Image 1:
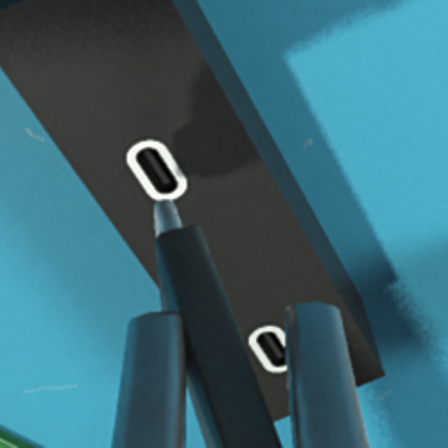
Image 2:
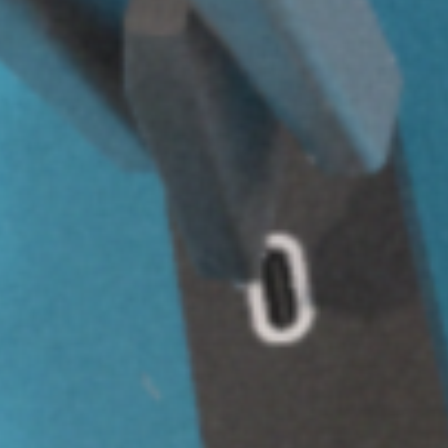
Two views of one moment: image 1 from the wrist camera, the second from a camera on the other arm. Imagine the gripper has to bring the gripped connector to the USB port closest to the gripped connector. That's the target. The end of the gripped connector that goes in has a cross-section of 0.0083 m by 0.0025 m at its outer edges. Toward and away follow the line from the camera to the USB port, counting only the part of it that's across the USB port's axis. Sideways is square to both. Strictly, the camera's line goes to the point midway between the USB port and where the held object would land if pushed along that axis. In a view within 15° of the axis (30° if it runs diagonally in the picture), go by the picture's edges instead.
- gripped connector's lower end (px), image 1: (164, 221)
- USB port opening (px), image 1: (157, 171)
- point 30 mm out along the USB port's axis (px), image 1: (185, 362)
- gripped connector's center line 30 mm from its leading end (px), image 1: (236, 429)
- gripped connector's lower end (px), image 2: (253, 246)
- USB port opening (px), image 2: (278, 288)
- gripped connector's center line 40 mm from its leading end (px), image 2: (180, 18)
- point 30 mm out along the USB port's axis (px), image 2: (183, 131)
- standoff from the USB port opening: 9.0 mm
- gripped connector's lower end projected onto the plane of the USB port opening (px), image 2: (278, 288)
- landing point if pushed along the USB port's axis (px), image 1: (157, 171)
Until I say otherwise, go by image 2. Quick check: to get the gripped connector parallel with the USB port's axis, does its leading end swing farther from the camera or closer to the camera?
closer
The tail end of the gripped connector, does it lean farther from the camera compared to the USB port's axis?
no
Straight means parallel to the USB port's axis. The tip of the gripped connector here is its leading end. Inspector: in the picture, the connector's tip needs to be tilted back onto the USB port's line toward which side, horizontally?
Right
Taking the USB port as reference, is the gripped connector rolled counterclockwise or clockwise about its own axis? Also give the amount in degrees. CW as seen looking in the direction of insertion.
clockwise, 21°
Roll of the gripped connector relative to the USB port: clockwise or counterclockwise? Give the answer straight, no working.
clockwise
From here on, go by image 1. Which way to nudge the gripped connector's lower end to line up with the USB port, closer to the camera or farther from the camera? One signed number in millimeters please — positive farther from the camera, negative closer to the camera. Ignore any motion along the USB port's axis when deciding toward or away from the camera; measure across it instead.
0.0
